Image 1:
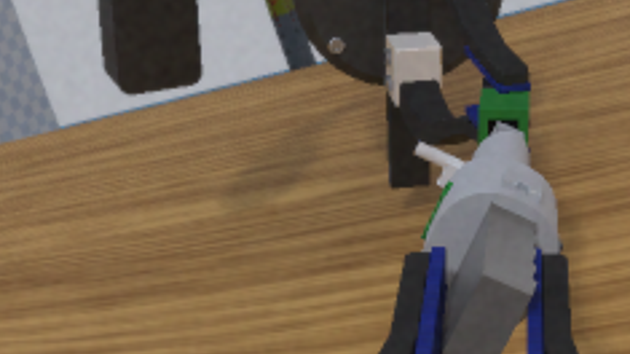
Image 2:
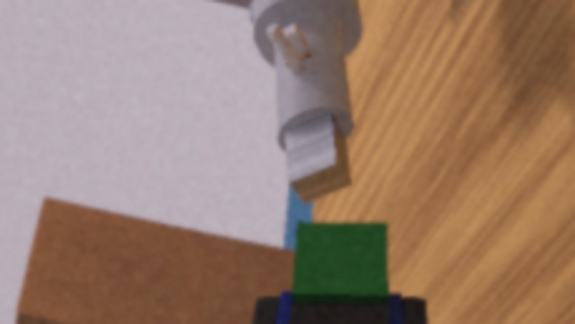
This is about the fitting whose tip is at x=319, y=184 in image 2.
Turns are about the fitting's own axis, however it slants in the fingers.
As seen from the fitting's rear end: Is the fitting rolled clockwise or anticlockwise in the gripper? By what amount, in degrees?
clockwise, 25°
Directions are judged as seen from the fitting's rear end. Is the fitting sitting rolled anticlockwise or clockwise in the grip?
clockwise
